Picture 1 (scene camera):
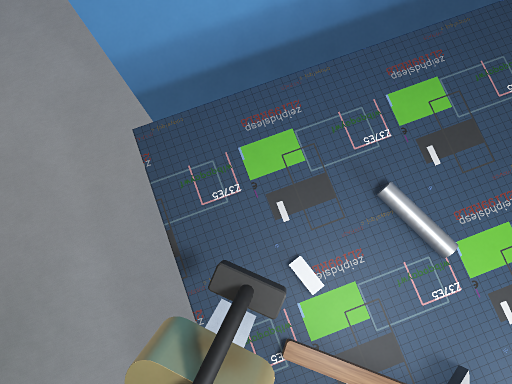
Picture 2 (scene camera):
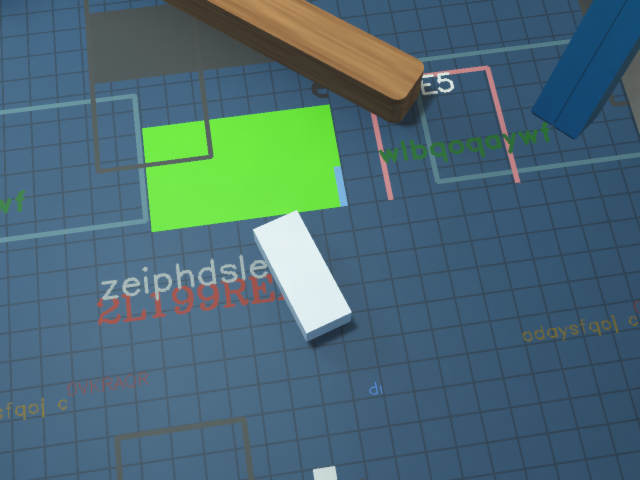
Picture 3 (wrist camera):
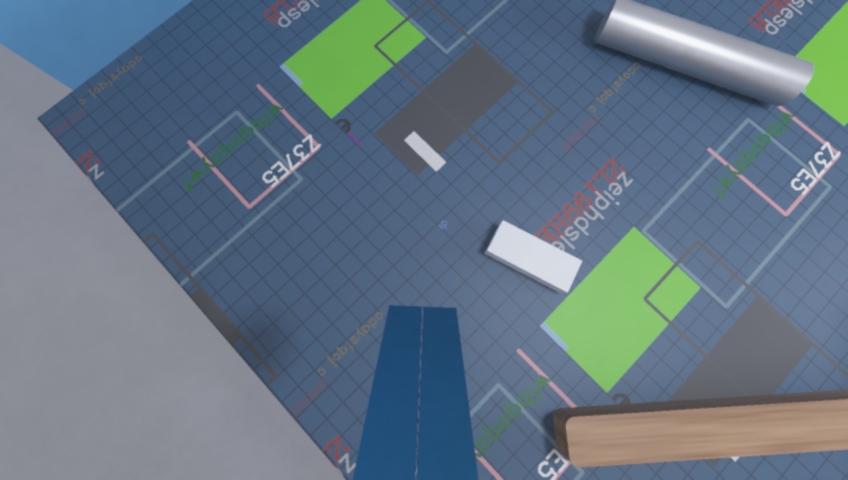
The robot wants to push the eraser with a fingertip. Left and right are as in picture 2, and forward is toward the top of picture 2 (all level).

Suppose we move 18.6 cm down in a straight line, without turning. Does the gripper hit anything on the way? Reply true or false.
true
